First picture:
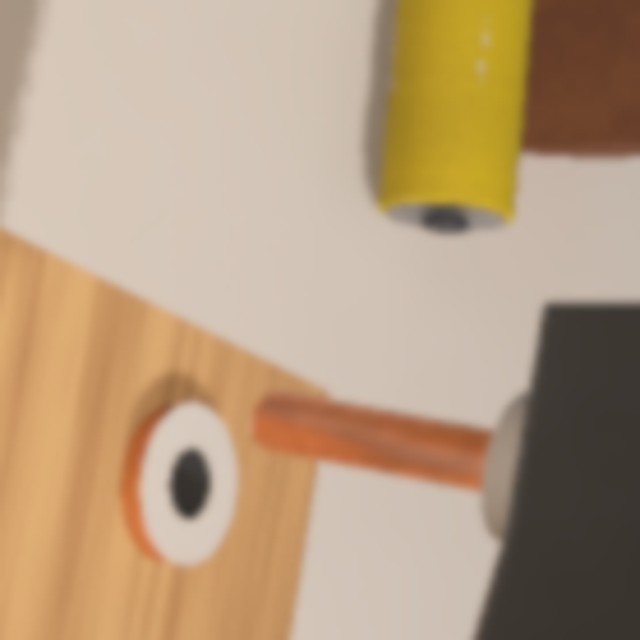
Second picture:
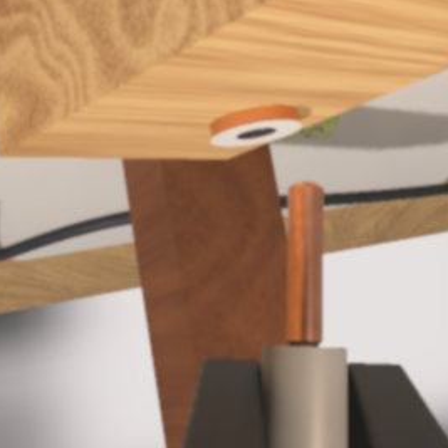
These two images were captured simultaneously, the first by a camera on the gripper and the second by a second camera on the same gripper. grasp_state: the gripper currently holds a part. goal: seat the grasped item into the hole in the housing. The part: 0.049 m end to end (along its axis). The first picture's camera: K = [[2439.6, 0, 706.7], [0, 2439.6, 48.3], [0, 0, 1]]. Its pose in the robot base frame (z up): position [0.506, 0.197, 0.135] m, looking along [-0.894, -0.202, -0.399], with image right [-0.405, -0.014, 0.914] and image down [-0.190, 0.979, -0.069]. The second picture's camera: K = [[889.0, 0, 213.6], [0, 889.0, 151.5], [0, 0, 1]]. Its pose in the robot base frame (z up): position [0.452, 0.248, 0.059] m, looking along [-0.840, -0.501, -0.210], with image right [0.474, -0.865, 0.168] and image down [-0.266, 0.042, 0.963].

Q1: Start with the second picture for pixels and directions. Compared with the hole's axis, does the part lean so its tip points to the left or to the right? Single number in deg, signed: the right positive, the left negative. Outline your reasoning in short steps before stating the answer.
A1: Tip at (305, 183)
20 mm back along its center line: (304, 365)
If it were straight, that would be at (340, 362)
The difference has a component of 36.6 px to the left
At about 9.25 px/mm, that's 36.6 / 9.25 = 4.0 mm
Its back end leans asin(4.0 / 20) = 12° that way, so its tip points to the right
Answer: +12
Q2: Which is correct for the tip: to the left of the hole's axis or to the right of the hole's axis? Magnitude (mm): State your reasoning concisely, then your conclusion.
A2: Tip at (305, 183), hole at (256, 133)
Gap along the axis ≈ 6.6 mm
Pushed straight in, it lands at (294, 127)
Its miss has a component of 39.0 px to the right
Scale that way ≈ 8.77 px/mm
Offset = 39.0 / 8.77 = 4.4 mm
Answer: Right, 4.4 mm
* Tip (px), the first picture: (261, 417)
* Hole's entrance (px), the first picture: (190, 483)
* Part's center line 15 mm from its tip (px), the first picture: (470, 457)
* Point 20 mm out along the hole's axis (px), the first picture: (453, 484)
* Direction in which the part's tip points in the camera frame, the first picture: [-0.93, -0.12, 0.34]
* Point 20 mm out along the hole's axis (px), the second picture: (288, 309)
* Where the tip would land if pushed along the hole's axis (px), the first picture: (177, 418)
